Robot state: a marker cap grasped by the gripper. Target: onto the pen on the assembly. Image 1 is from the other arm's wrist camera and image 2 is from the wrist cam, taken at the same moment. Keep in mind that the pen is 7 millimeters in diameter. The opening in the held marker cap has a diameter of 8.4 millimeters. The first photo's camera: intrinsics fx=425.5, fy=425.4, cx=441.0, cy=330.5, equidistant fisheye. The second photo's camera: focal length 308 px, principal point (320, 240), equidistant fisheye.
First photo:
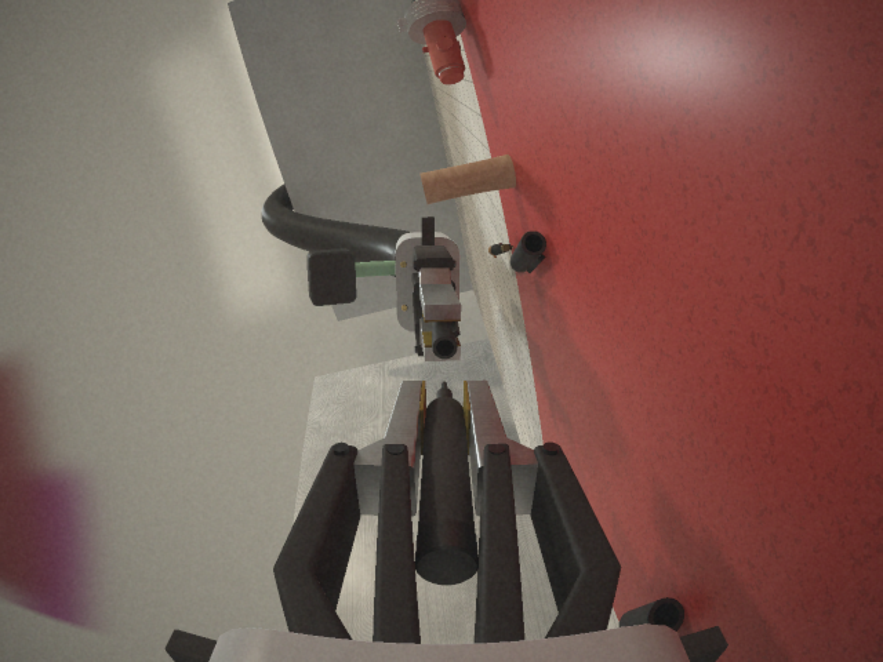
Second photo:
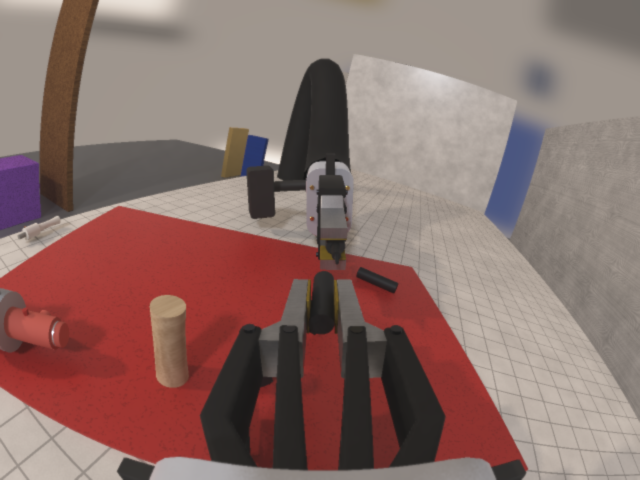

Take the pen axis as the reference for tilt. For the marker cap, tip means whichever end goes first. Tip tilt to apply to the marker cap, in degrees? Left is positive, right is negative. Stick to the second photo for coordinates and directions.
+2°

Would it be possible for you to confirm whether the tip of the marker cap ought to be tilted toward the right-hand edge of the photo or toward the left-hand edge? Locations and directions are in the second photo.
It ought to be tilted toward the left-hand edge.

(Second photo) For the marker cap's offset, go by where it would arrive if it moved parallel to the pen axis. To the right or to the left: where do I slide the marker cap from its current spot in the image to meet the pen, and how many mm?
To the right, 8.6 mm

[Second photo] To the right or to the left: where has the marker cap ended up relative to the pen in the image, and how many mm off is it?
To the left, 8.6 mm

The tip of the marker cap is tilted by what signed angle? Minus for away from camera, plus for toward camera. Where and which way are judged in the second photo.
-2°
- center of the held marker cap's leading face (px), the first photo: (444, 347)
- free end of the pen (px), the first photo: (444, 383)
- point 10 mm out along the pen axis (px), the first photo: (444, 373)
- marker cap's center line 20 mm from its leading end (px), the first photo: (443, 332)
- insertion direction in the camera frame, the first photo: [0.00, 0.31, -0.95]
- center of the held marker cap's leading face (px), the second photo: (323, 279)
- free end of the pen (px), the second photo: (337, 263)
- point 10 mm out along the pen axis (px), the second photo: (337, 270)
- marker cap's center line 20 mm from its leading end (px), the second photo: (322, 298)
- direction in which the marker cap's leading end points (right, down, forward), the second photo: [0.04, -0.37, 0.93]
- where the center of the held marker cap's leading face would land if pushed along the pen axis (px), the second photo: (323, 263)
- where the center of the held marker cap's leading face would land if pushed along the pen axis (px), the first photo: (445, 365)

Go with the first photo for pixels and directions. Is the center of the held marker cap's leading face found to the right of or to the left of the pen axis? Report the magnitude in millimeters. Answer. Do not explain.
0.6 mm right
